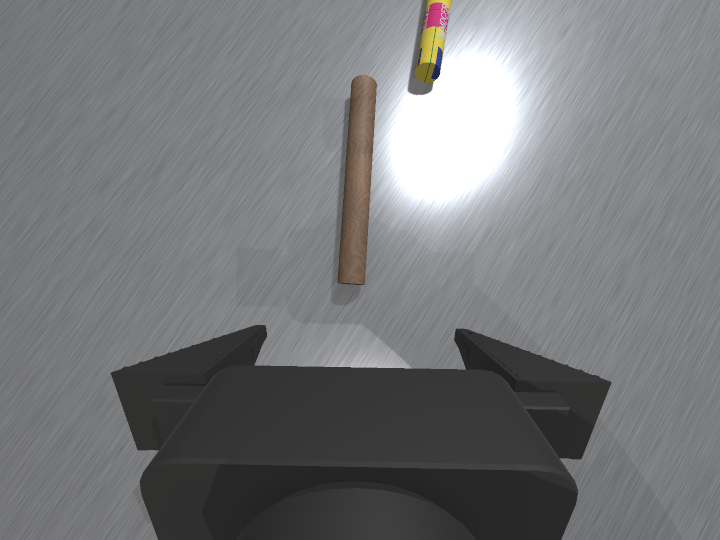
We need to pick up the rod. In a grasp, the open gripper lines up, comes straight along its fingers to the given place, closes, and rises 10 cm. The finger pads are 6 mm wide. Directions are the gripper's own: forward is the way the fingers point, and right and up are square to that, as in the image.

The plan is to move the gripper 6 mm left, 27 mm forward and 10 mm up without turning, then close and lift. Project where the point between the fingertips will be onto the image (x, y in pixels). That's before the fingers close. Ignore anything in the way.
(350, 289)

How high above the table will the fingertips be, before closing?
22 mm

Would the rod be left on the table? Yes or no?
Yes

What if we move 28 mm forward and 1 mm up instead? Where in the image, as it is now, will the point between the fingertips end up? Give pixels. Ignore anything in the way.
(361, 303)
